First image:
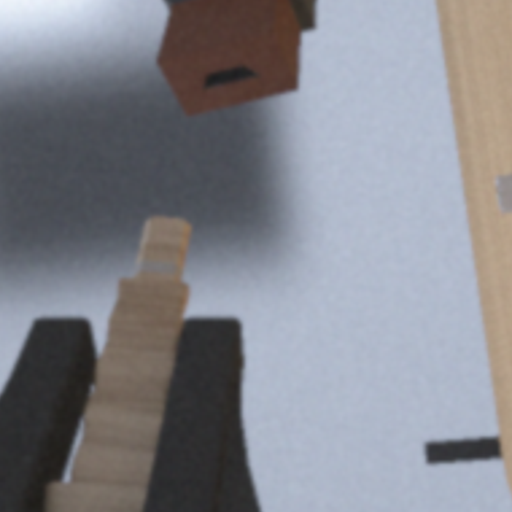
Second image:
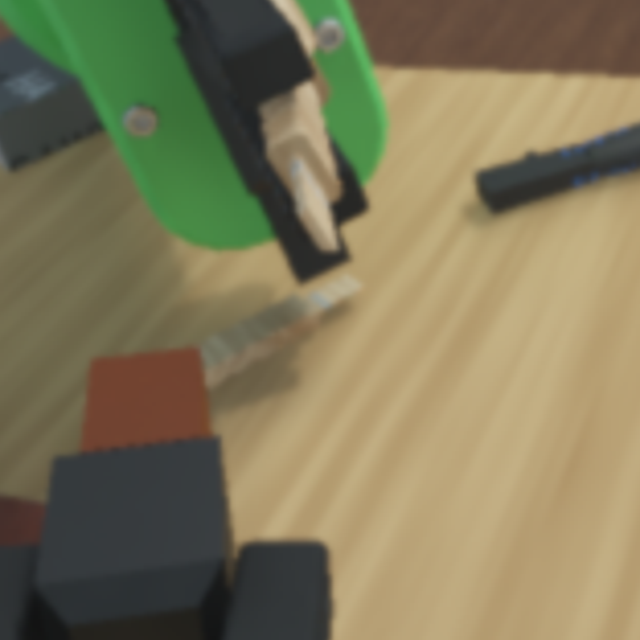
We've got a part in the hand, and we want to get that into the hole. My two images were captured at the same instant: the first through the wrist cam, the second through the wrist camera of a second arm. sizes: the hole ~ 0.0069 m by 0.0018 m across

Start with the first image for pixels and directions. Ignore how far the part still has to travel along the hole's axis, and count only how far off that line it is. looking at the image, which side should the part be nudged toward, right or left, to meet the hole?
right
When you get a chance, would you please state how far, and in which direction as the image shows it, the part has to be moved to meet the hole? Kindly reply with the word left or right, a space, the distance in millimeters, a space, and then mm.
right 3.9 mm
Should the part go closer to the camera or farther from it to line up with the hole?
Closer
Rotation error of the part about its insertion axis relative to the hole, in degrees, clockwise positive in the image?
+25
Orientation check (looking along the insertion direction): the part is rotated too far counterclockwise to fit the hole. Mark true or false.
False
